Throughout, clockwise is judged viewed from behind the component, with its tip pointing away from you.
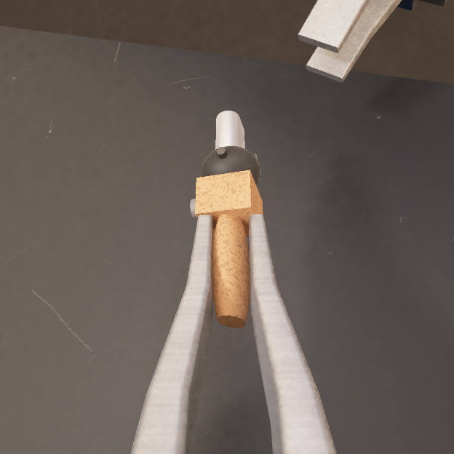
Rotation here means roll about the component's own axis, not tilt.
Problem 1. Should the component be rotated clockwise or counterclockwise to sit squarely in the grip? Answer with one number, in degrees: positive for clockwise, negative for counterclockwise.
+14.3
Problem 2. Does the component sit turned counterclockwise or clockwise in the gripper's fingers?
counterclockwise
